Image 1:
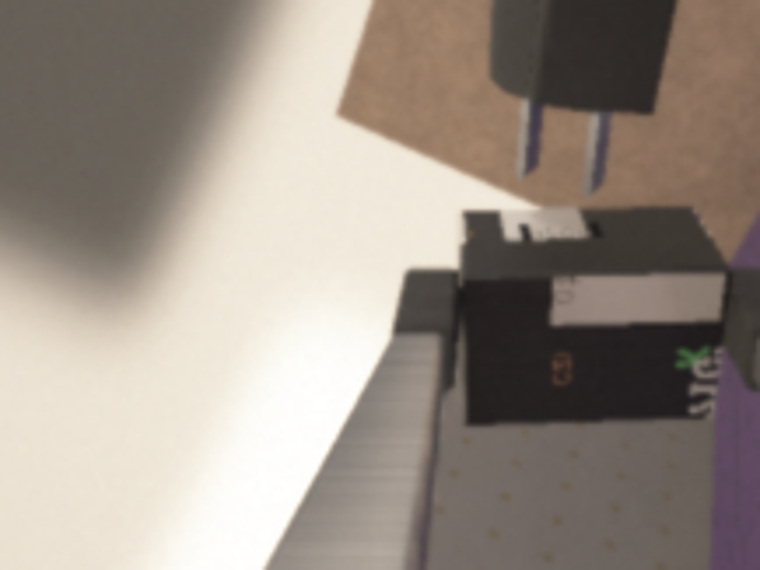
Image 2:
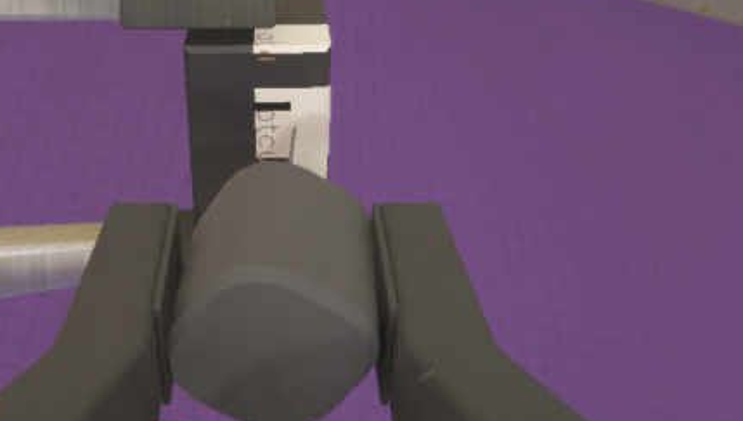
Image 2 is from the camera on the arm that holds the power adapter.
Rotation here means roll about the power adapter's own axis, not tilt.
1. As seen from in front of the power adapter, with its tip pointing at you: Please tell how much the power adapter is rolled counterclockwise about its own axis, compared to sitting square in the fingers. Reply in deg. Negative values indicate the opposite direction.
31
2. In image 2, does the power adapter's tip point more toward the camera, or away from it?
Away
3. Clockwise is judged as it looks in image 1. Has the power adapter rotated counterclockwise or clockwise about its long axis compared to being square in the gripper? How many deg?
Clockwise, 31°
